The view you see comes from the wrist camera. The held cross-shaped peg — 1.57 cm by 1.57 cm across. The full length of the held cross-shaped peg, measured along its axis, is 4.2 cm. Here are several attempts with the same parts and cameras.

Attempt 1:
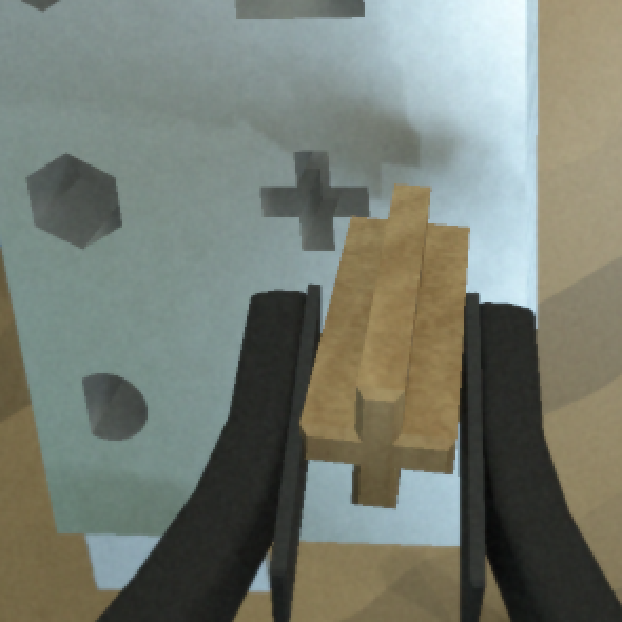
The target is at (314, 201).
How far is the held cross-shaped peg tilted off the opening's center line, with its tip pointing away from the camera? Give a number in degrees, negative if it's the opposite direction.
-6

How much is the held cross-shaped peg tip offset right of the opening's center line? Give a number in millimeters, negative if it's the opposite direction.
14.0

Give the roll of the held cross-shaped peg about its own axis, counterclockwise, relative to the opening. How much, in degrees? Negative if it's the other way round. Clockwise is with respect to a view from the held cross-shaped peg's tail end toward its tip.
-6

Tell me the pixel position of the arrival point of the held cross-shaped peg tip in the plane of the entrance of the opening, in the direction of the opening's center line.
(417, 192)

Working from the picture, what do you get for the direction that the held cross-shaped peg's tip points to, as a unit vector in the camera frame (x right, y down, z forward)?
[0.09, -0.46, 0.88]

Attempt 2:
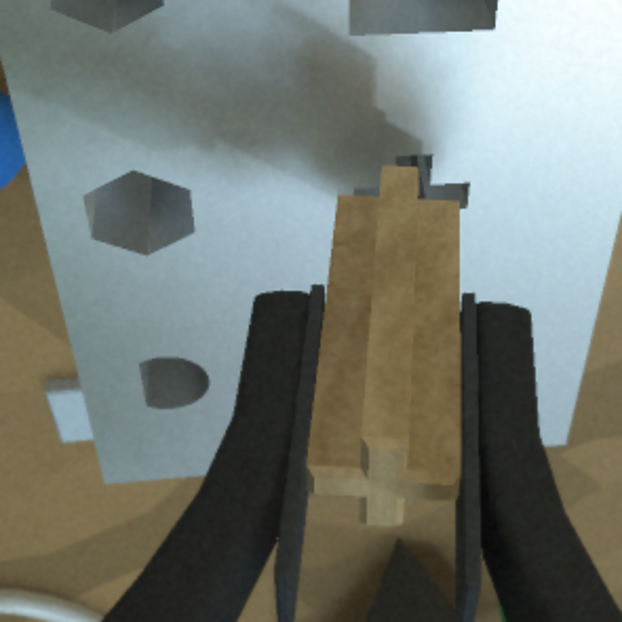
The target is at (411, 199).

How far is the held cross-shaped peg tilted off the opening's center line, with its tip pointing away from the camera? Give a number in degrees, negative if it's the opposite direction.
1

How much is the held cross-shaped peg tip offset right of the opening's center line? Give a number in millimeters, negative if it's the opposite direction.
-1.9

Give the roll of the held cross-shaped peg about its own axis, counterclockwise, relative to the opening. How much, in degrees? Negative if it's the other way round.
0

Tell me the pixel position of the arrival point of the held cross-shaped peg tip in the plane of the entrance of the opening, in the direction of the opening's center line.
(393, 178)

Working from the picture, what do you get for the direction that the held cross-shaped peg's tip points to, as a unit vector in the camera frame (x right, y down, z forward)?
[0.04, -0.65, 0.76]

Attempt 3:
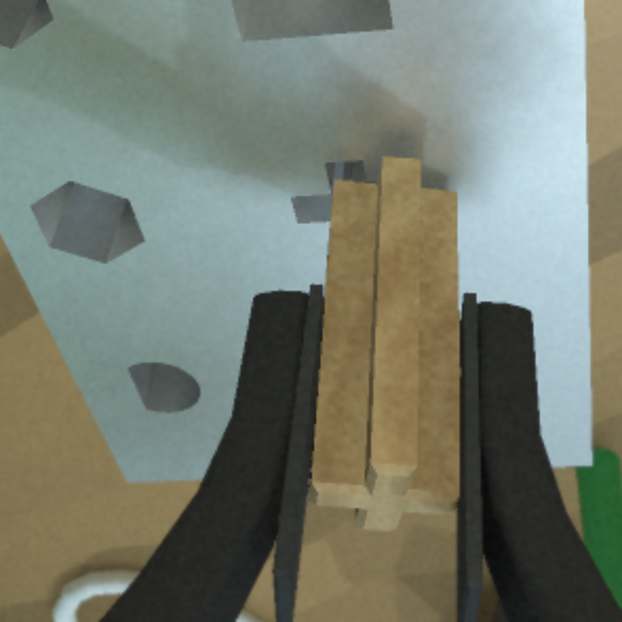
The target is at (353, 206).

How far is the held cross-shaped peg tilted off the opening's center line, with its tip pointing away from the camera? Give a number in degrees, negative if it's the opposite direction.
-8

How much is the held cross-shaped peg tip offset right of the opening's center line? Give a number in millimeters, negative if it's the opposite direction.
5.2

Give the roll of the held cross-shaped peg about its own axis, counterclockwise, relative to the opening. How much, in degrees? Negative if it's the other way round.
-15

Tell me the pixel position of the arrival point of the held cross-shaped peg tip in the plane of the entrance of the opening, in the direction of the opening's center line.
(394, 186)

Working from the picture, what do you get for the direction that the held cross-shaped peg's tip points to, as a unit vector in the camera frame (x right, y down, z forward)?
[0.02, -0.75, 0.66]

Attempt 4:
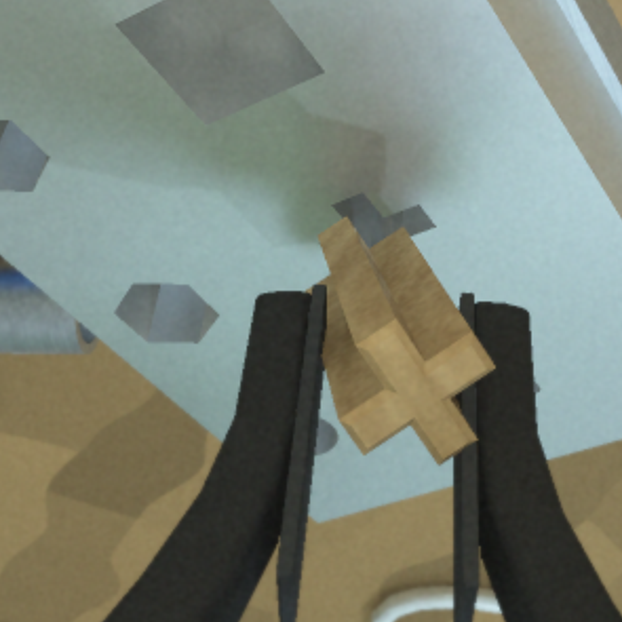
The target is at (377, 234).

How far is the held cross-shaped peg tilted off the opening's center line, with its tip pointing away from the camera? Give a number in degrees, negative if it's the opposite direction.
32

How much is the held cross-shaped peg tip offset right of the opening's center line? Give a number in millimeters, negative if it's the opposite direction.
-1.7

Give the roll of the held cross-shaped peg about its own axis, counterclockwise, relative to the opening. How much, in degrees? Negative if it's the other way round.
0

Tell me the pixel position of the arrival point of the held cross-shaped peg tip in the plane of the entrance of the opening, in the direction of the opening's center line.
(364, 238)

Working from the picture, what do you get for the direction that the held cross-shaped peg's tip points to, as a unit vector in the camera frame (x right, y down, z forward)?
[-0.16, -0.19, 0.97]

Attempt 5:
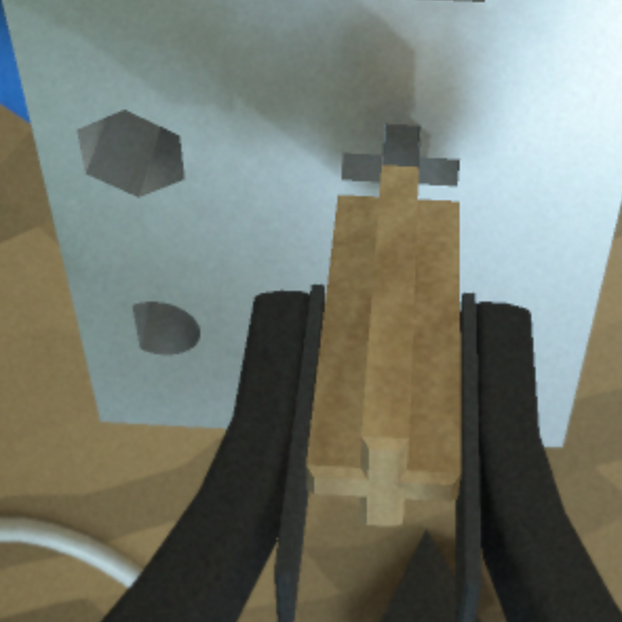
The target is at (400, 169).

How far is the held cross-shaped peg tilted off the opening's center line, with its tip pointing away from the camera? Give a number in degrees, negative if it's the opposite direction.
0

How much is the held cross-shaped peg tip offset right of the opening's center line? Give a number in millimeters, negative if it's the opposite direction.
0.0

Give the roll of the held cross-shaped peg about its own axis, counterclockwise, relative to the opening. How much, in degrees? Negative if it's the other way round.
0

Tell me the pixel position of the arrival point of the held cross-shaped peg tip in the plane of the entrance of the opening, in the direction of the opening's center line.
(400, 169)

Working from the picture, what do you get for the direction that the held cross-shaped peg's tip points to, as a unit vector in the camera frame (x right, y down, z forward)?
[0.04, -0.65, 0.76]

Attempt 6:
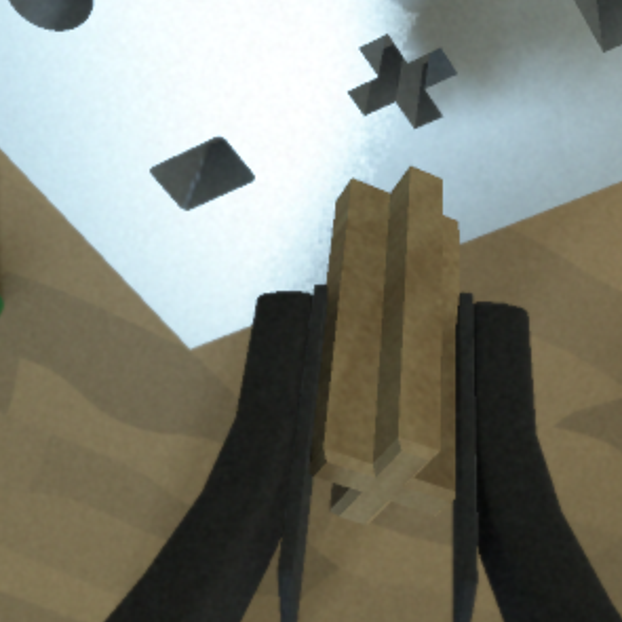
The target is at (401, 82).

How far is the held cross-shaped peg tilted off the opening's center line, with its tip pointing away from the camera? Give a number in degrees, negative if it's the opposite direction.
-4

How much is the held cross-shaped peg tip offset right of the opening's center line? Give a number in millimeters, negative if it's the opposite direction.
2.0

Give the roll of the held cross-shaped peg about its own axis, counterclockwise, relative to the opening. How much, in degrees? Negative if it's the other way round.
31

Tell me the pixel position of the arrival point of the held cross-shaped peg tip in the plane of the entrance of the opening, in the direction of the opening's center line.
(411, 110)

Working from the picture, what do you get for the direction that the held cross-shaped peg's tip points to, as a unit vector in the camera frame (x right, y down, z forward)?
[0.04, -0.65, 0.76]

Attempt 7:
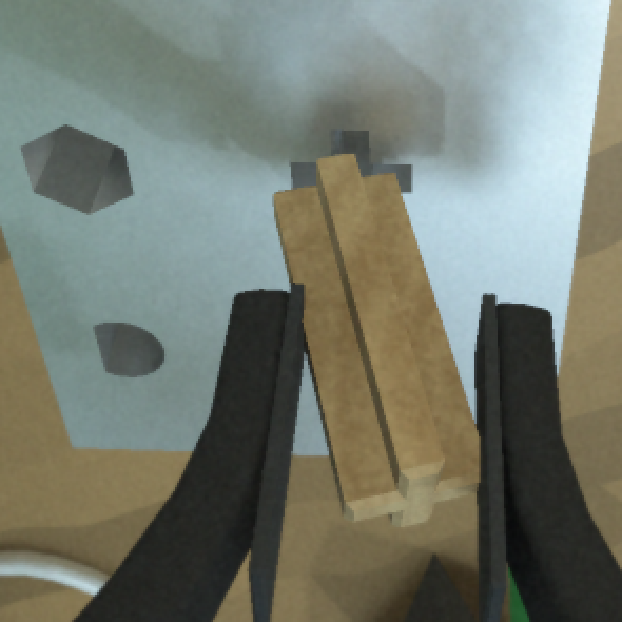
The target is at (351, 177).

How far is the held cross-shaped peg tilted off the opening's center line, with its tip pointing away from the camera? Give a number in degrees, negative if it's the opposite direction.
-11

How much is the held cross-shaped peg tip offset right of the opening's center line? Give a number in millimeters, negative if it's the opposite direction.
-2.2

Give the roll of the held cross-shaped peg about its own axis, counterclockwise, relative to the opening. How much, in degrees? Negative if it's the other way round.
-3

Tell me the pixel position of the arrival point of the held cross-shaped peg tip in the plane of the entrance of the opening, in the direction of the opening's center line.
(335, 165)

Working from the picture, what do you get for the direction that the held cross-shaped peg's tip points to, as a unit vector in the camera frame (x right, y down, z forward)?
[-0.25, -0.77, 0.58]

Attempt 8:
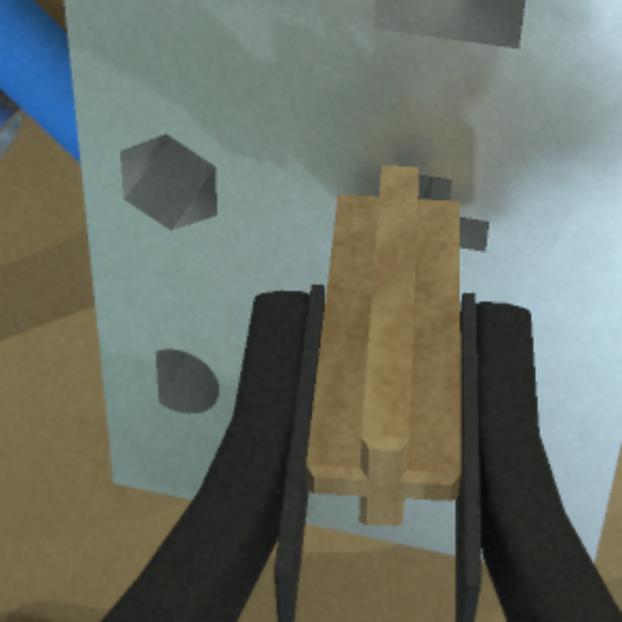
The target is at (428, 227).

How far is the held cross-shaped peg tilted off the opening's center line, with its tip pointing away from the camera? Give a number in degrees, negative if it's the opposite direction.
-8

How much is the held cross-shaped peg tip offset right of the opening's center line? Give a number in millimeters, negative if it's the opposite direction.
-4.7

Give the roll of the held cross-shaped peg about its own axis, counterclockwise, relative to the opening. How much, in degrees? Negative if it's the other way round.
0

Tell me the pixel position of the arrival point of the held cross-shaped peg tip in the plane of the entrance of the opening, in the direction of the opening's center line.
(400, 199)

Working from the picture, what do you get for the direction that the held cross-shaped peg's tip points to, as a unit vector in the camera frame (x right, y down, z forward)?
[0.04, -0.65, 0.76]
